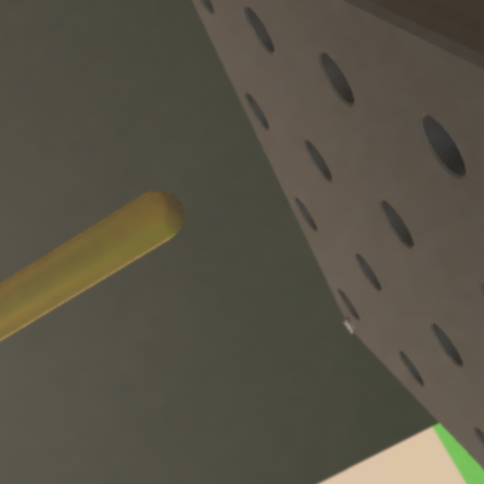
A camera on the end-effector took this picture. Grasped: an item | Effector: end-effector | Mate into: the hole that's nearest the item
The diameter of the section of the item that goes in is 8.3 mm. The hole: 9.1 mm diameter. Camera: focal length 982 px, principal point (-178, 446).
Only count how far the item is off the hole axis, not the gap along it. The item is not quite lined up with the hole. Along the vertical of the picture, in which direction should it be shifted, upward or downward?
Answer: Upward

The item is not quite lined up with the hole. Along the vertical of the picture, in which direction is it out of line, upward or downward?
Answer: Downward
